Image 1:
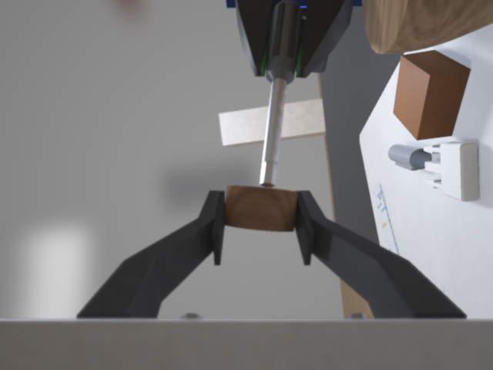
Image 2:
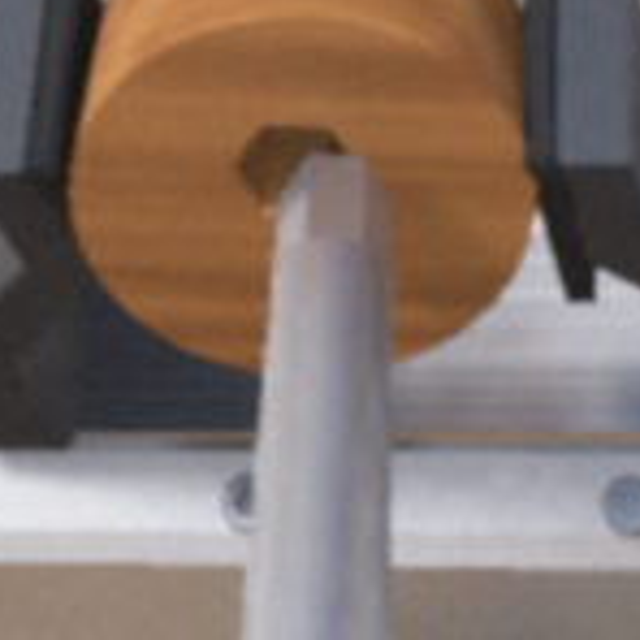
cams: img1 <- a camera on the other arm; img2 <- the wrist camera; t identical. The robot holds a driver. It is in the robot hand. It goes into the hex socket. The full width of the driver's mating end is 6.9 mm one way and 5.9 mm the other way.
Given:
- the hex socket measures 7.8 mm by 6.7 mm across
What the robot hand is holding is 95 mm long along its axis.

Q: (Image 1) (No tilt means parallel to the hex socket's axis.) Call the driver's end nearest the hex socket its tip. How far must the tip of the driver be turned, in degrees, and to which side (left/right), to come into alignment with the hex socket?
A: 2 degrees, right
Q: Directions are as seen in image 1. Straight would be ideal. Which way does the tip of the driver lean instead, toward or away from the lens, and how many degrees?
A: Toward the lens, 11°
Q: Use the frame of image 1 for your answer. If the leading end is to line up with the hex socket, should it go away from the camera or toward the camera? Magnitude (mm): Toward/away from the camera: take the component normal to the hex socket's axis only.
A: 0 mm
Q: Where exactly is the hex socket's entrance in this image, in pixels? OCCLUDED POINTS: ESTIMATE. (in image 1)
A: [261, 189]
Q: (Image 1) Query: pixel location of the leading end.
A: [267, 185]
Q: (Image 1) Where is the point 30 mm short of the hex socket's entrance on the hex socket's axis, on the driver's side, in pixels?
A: [267, 121]
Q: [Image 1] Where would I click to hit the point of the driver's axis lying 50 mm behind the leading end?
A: [279, 83]
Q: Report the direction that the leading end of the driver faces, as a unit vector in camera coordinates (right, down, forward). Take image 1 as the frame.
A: [-0.13, 0.96, -0.25]
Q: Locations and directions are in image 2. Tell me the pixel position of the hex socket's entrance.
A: [296, 172]
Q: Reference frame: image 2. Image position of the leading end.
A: [336, 194]
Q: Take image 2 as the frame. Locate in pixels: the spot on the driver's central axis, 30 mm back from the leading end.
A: [321, 523]
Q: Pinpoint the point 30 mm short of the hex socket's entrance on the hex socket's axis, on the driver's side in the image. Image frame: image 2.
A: [264, 581]
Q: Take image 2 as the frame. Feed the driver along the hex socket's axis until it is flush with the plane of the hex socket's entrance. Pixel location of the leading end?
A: [337, 174]
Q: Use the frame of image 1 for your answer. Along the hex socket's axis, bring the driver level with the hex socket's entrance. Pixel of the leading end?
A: [267, 190]
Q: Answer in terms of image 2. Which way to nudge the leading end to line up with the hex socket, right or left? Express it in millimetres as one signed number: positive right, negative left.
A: -3
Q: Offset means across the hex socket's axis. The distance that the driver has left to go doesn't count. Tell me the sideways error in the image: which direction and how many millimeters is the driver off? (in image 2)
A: Right, 3 mm
